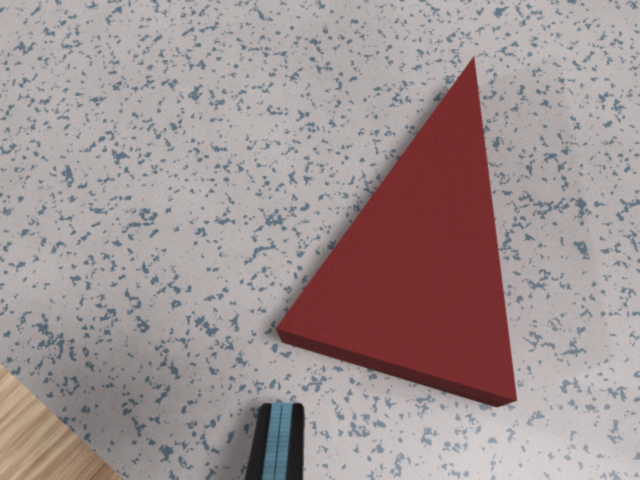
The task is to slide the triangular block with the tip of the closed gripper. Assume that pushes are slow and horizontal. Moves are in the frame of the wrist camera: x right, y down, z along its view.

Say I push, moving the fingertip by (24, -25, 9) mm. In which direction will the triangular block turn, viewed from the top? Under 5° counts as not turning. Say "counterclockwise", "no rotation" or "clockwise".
no rotation

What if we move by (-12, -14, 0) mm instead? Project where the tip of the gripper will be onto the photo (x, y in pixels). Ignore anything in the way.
(234, 352)
